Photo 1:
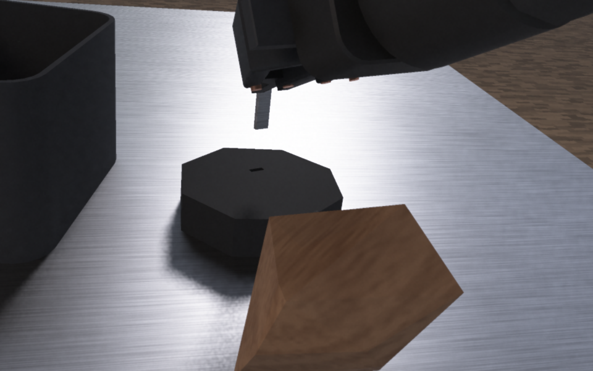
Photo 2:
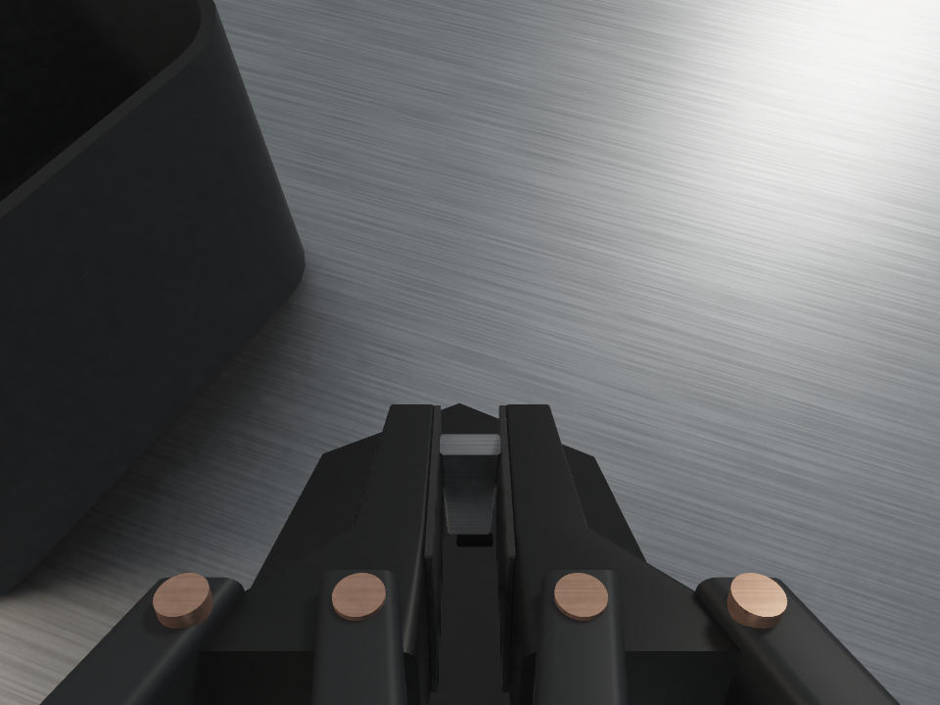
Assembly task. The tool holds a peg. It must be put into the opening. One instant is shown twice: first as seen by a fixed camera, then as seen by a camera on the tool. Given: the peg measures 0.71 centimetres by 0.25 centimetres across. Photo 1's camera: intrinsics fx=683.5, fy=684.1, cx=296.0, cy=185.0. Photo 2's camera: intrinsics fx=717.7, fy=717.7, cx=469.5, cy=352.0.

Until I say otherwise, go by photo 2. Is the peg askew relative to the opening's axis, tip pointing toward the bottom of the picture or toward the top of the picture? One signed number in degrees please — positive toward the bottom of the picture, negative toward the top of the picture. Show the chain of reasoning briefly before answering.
Tip at [468, 526]
30 mm back along its center line: [469, 473]
If it were straight, that would be at [469, 475]
The difference has a component of 2.0 px toward the top of the picture
At about 7.41 px/mm, that's 2.0 / 7.41 = 0.3 mm
Its tail end leans asin(0.3 / 30) = 1° that way, so its tip points toward the bottom of the picture
=> 1
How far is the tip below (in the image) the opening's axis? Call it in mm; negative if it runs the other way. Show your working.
Tip at [468, 526], opening at [474, 539]
Gap along the axis ≈ 23.2 mm
Pushed straight in, it lands at [468, 552]
Its miss has a component of 12.6 px toward the bottom of the picture
Scale that way ≈ 5.12 px/mm
Offset = 12.6 / 5.12 = 2.5 mm
=> 2.5
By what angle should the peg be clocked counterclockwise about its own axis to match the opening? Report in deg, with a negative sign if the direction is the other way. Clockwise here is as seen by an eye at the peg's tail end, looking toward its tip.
-1
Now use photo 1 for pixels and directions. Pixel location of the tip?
[260, 128]
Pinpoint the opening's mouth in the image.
[256, 169]
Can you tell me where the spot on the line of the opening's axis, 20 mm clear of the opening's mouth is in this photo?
[260, 132]
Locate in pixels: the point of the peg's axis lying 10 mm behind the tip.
[262, 108]
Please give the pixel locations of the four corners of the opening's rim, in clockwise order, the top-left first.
[248, 169], [261, 167], [264, 169], [251, 171]
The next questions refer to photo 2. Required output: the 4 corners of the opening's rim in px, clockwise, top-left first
[456, 532], [493, 533], [493, 547], [456, 546]
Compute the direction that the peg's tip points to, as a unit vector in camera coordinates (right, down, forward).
[-0.01, 0.45, 0.89]
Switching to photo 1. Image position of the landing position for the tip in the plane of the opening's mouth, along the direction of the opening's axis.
[256, 172]
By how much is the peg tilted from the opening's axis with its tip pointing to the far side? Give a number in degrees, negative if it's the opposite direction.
-1
